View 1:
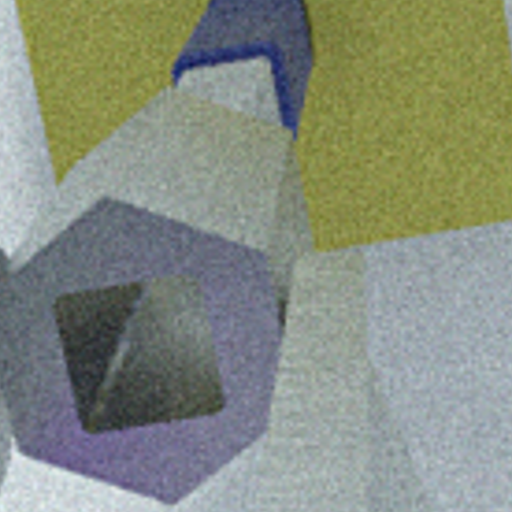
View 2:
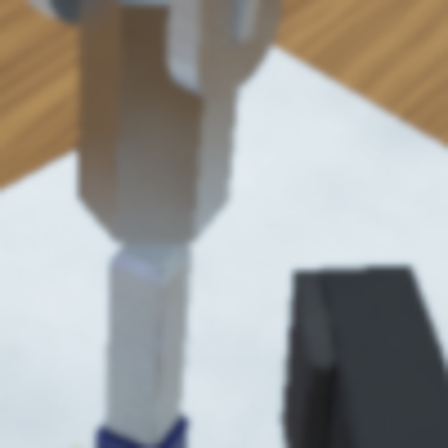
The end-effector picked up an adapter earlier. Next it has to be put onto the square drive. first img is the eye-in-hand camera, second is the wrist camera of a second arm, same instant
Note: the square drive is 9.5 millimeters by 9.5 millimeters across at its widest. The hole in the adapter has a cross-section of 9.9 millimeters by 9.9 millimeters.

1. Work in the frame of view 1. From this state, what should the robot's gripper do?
It's lined up and straight, so guide it straight on.
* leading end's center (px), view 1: x=194, y=210
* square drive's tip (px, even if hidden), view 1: x=203, y=186
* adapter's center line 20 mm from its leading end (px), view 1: x=170, y=273
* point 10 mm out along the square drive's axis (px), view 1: x=193, y=213
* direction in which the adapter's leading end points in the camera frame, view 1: [0.00, -0.31, 0.95]
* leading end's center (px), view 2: x=153, y=201
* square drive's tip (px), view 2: x=151, y=248
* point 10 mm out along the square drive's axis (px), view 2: x=153, y=195
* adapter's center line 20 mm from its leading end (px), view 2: x=158, y=89
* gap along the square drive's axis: 0.9 cm
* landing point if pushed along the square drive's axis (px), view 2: x=151, y=248
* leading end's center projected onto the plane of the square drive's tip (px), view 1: x=203, y=186
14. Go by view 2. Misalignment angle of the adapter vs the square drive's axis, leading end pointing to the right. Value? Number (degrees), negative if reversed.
0
